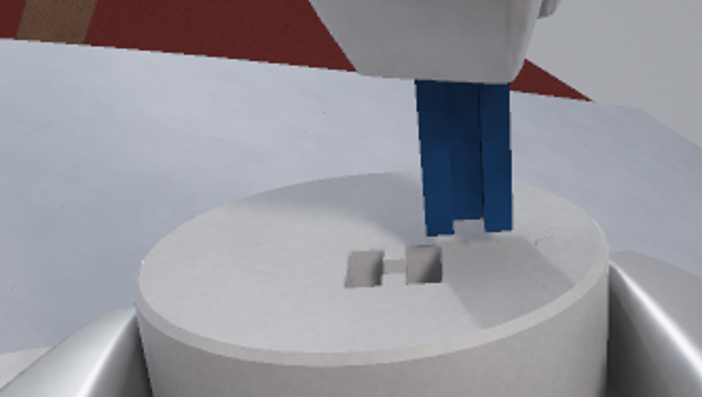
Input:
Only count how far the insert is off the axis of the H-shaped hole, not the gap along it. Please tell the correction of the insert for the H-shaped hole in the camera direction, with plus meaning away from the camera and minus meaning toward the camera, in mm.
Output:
-6.1 mm

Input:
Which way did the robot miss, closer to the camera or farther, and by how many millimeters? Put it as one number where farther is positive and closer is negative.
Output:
+6.1 mm

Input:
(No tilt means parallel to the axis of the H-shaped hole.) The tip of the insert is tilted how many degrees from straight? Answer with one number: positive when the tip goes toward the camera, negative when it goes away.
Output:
-10°

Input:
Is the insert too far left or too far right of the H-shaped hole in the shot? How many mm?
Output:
Right, 8.5 mm

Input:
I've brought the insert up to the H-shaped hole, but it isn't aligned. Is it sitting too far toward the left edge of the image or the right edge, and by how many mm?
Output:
The right edge, 8.5 mm
